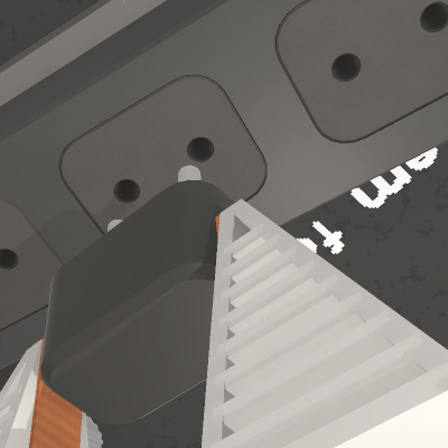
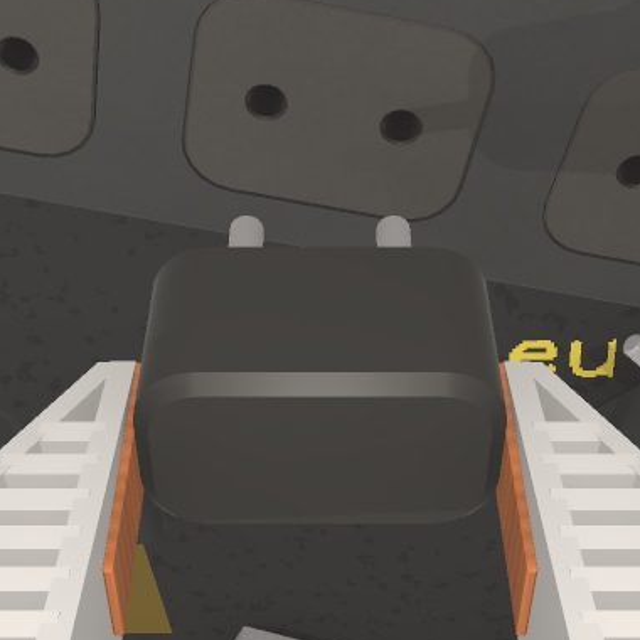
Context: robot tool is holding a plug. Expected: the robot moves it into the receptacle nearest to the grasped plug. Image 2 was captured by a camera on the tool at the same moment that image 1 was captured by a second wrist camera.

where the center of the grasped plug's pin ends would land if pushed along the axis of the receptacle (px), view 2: (329, 137)
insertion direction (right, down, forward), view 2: [0.07, -0.74, 0.66]
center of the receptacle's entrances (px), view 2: (333, 115)
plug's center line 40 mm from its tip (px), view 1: (154, 342)

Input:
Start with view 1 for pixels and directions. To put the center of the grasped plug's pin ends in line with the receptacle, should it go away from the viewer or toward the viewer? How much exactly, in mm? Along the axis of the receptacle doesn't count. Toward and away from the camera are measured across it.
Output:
away, 3.2 mm
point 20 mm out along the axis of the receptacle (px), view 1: (163, 215)
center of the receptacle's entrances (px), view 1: (163, 170)
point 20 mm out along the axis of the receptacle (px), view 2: (324, 206)
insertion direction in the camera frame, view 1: [0.01, -0.59, 0.81]

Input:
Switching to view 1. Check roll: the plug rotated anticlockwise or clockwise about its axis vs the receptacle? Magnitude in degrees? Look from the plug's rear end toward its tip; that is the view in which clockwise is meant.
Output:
anticlockwise, 10°

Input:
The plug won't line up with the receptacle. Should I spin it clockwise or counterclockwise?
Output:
Spin it 10° clockwise.
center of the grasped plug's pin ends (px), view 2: (320, 227)

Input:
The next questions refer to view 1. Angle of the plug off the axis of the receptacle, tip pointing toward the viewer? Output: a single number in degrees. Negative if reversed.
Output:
7

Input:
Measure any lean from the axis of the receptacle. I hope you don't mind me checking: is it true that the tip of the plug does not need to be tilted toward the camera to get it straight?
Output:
Yes
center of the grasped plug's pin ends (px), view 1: (152, 200)
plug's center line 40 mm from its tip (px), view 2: (320, 439)
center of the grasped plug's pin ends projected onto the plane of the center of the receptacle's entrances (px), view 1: (153, 157)
